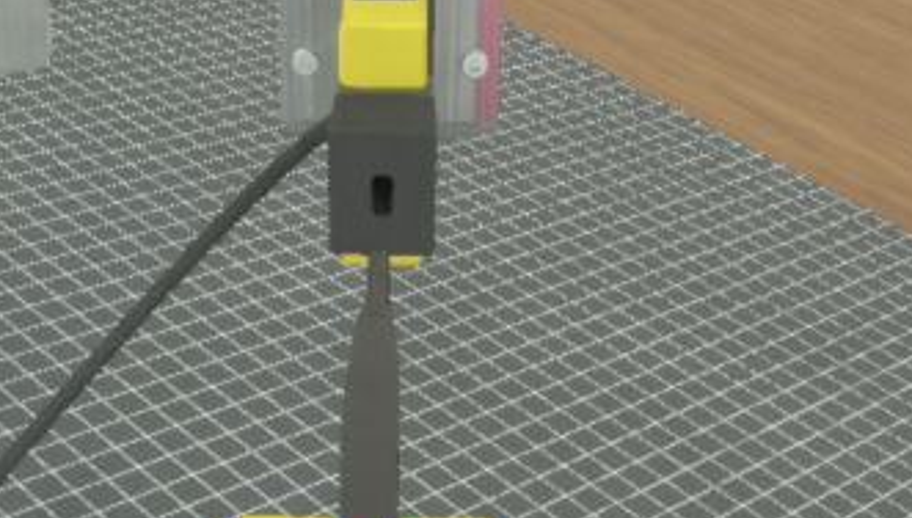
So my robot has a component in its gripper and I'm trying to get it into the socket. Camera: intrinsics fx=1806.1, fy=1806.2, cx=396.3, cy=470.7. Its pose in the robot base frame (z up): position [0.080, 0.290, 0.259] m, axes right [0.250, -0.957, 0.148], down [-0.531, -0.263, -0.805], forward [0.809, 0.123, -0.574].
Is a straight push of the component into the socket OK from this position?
Yes. It's lined up and straight, so slide it straight in.
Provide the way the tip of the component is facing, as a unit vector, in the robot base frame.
[0.97, 0.23, -0.11]
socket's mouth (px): (382, 195)
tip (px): (378, 271)
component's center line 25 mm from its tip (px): (374, 371)
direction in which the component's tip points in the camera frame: [0.01, -0.48, 0.88]
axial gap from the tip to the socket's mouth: 23 mm
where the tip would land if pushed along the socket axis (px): (382, 195)
